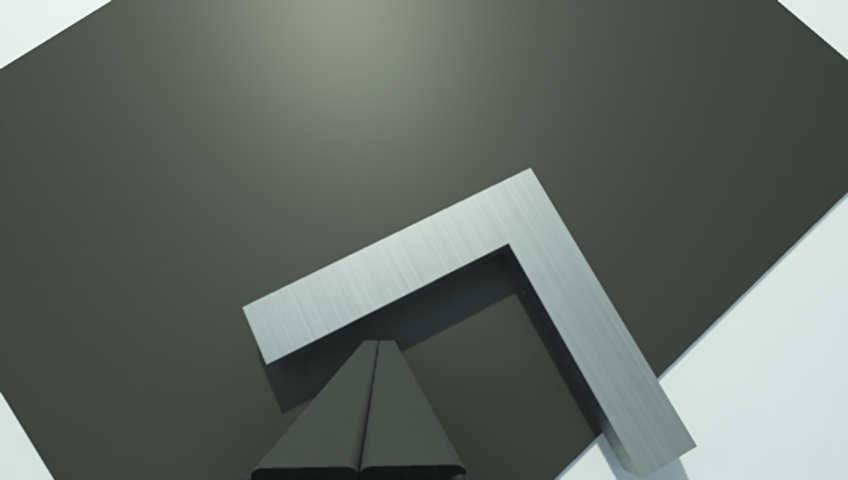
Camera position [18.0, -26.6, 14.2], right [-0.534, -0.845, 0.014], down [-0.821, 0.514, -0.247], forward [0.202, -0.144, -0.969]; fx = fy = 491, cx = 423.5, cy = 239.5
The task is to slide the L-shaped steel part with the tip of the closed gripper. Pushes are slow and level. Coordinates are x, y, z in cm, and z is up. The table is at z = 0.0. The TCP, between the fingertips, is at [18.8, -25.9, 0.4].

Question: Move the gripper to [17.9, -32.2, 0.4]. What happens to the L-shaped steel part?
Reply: It slides along with almost no turn.

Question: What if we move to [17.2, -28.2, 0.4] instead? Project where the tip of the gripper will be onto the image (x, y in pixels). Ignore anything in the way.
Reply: [478, 359]

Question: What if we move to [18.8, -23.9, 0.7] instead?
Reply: [313, 397]
